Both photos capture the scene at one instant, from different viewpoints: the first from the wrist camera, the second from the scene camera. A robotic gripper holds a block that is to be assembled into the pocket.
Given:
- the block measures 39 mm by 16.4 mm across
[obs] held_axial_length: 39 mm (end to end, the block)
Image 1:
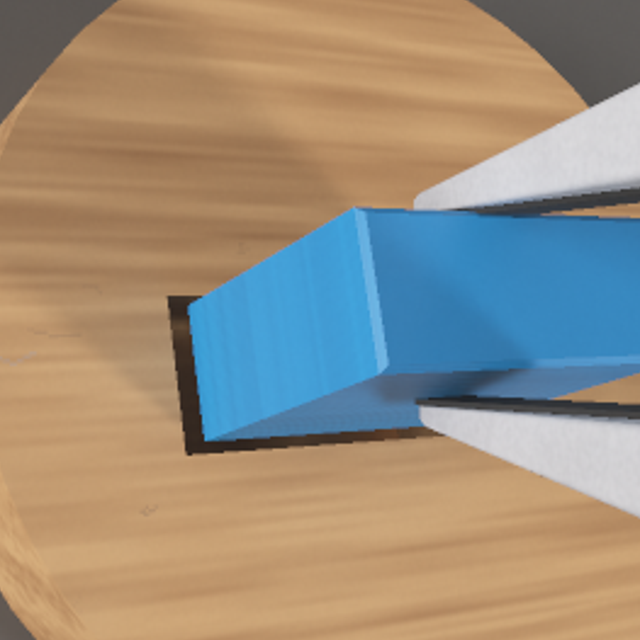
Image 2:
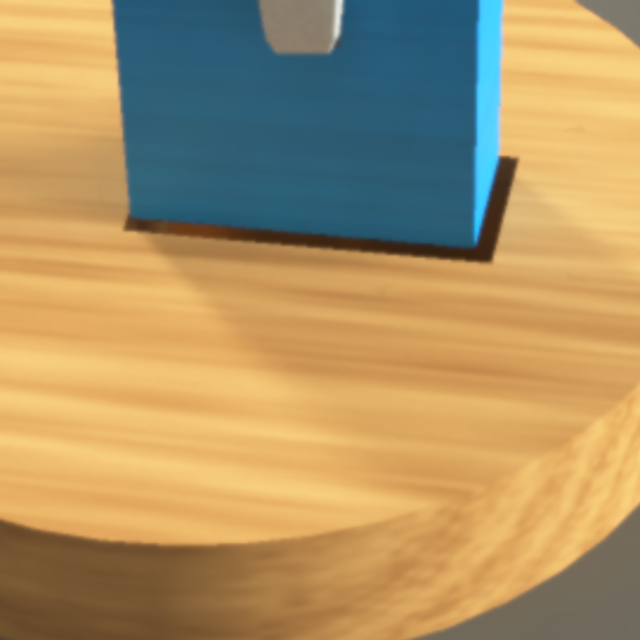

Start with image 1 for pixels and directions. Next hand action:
It's lined up and straight, so push it straight in.

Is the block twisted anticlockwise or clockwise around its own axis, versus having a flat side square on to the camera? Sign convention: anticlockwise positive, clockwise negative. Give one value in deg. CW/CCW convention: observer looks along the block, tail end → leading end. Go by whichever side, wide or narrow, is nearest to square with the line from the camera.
-17
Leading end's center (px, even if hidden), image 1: (334, 368)
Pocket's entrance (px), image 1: (328, 368)
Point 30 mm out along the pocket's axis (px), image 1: (470, 309)
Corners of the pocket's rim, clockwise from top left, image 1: (166, 295), (450, 294), (472, 433), (185, 455)
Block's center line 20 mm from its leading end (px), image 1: (424, 331)
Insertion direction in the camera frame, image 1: [-0.52, 0.24, 0.82]
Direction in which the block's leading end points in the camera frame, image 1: [-0.52, 0.24, 0.82]
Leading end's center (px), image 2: (314, 192)
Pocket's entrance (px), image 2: (320, 193)
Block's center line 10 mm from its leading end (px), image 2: (312, 120)
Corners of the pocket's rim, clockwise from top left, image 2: (161, 128), (519, 157), (491, 263), (121, 230)
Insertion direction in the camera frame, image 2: [0.12, 0.68, 0.73]
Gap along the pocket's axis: 0.2 mm
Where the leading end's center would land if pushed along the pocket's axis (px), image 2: (314, 193)
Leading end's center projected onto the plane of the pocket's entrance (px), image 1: (333, 368)
